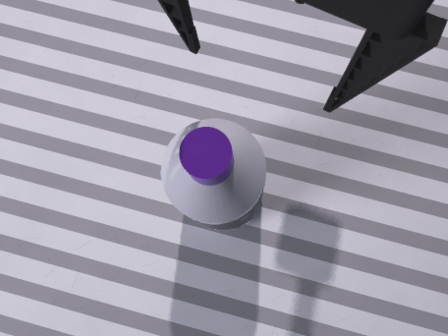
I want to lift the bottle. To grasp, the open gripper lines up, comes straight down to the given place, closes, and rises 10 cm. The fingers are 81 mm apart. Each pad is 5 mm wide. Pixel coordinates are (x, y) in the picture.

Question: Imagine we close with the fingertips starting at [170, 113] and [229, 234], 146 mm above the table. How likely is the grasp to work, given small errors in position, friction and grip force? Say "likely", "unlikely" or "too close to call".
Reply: too close to call
